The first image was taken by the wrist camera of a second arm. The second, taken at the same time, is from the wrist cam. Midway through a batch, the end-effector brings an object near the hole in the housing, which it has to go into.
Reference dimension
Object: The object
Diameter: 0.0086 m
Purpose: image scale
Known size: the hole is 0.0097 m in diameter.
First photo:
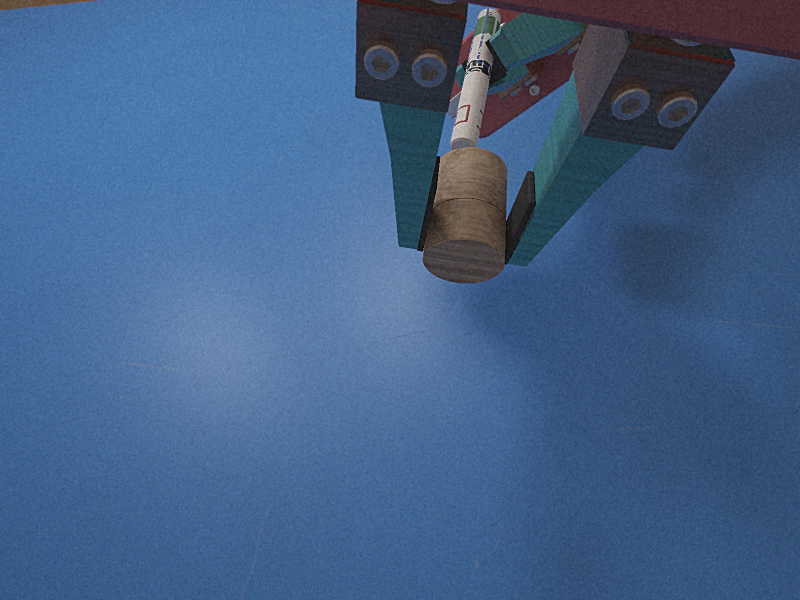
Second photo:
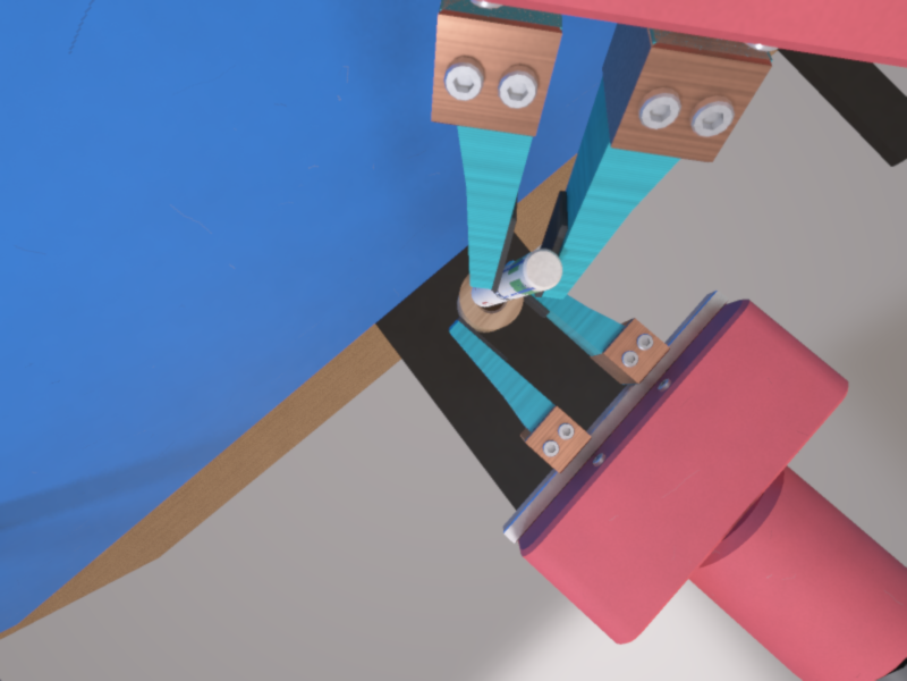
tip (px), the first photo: (463, 148)
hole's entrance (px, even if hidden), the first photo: (470, 174)
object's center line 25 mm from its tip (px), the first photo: (475, 88)
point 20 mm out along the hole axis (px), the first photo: (473, 127)
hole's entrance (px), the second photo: (491, 297)
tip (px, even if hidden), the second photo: (484, 293)
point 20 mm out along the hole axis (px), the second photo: (497, 290)
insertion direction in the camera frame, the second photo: [-0.02, 0.01, 1.00]
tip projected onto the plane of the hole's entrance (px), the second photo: (481, 297)
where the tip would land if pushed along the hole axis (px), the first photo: (460, 179)
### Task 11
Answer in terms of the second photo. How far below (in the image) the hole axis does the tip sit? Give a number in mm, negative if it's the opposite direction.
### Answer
+0.2
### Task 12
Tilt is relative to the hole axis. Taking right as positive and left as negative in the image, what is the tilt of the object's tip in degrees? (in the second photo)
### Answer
-8°
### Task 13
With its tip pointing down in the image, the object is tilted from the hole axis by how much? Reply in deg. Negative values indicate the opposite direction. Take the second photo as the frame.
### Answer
-1
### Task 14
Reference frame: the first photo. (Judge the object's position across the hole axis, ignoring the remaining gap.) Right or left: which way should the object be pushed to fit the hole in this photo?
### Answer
It should be pushed to the right.
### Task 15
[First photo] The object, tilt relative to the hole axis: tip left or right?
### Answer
left
